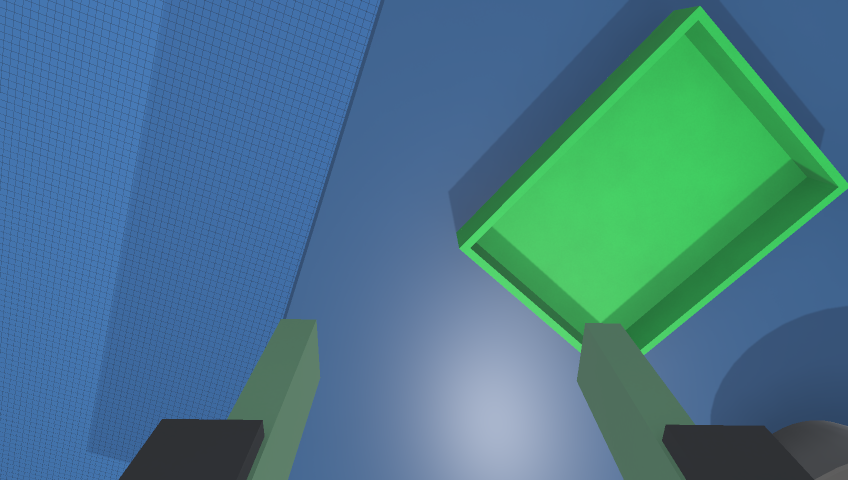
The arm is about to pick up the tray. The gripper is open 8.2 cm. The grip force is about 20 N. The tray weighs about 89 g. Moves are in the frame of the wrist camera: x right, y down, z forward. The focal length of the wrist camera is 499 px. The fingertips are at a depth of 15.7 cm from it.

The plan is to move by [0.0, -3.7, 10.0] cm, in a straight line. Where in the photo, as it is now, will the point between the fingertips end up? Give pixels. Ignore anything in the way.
[439, 235]

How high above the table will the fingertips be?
1.9 cm

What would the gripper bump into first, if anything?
Nothing
